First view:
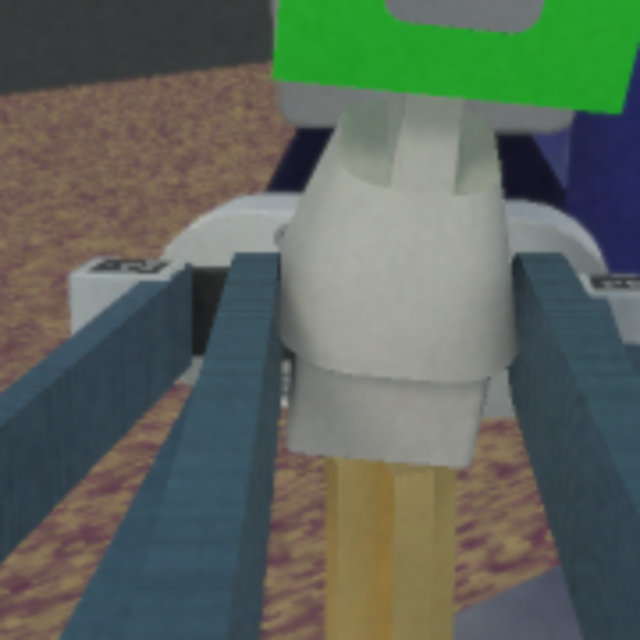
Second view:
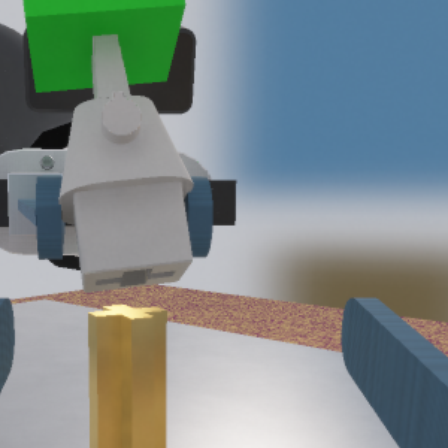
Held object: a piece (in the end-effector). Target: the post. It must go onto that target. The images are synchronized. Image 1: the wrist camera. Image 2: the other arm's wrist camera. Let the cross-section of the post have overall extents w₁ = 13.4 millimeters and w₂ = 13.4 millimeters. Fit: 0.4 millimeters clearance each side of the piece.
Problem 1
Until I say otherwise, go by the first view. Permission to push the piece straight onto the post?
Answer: No. Swing the piece's back end 7° left and 18° away from the camera, pivoting on its lower end. Roll it 18° counterclockwise, as seen from its back end. Move the piece 0.1 cm right and 0.1 cm away from the camera. Then slide it straight on.
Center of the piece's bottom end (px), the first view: [378, 399]
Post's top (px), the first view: [391, 447]
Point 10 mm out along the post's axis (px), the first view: [392, 358]
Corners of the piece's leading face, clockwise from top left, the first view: [292, 335], [462, 350], [472, 471], [284, 454]
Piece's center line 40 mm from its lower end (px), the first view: [433, 55]
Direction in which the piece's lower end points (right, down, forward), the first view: [-0.10, 0.81, 0.57]
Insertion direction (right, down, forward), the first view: [0.00, 0.96, 0.29]
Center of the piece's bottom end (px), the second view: [135, 278]
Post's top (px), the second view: [127, 311]
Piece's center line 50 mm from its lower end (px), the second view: [99, 21]
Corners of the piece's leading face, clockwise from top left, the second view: [83, 274], [194, 260], [179, 281], [83, 293]
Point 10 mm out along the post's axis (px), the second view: [127, 255]
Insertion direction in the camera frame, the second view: [0.00, 0.99, 0.15]
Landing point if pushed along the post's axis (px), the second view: [135, 310]
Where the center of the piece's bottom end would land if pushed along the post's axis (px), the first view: [377, 451]

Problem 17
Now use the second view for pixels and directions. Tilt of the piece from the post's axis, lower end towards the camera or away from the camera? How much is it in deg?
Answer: Towards, 18°
